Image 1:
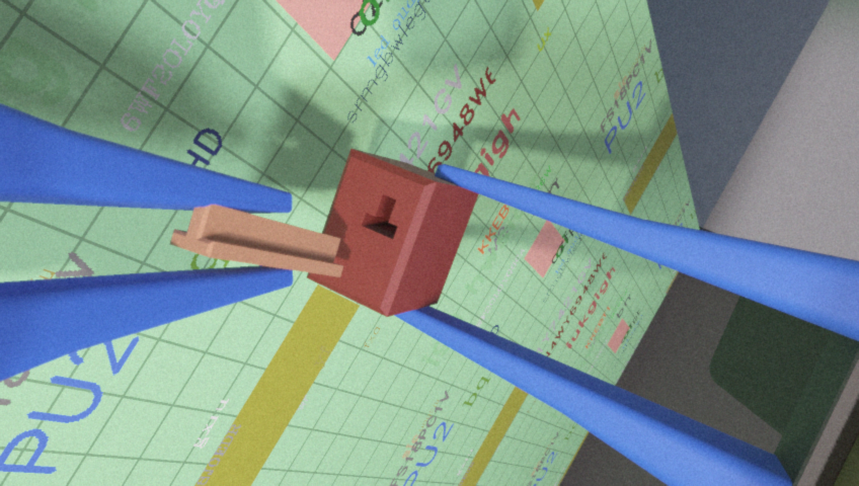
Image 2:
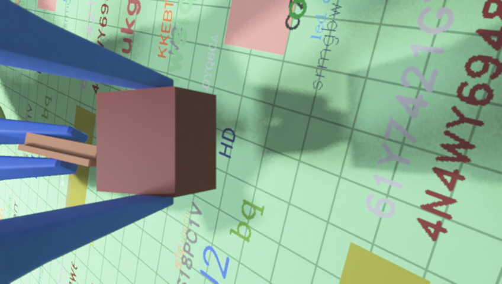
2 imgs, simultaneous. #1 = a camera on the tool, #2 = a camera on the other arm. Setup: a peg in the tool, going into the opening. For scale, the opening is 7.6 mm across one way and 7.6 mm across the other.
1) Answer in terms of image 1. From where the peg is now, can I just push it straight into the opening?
No. Swing the peg's back end 7 deg down in the image and 2 deg farther from the camera, pivoting on its tip. Twist it 7 deg clockwise, as seen from its back end. Shift the peg 7.9 mm up in the image and 6.5 mm closer to the camera. Then slide it straight in.
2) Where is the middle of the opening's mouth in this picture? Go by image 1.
x=383, y=214
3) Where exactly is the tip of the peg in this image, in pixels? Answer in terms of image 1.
x=330, y=254
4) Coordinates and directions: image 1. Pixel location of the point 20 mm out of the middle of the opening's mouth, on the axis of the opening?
x=333, y=211
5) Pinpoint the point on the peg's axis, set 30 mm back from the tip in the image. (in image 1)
x=236, y=234
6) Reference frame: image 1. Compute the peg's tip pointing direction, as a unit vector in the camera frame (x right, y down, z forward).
[0.33, 0.12, 0.94]
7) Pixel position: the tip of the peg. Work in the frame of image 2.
x=99, y=157
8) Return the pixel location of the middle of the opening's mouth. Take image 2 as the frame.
x=112, y=127
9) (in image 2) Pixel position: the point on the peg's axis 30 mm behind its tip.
x=43, y=144
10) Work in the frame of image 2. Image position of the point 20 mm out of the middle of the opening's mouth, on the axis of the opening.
x=69, y=128
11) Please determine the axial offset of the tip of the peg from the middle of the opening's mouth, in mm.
9.5 mm
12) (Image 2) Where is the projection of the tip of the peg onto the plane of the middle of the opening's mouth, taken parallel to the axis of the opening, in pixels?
x=120, y=157
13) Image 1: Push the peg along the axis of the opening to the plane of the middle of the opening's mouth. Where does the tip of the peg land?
x=354, y=253
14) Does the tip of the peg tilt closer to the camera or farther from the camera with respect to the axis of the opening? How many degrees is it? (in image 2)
Closer, 1 deg
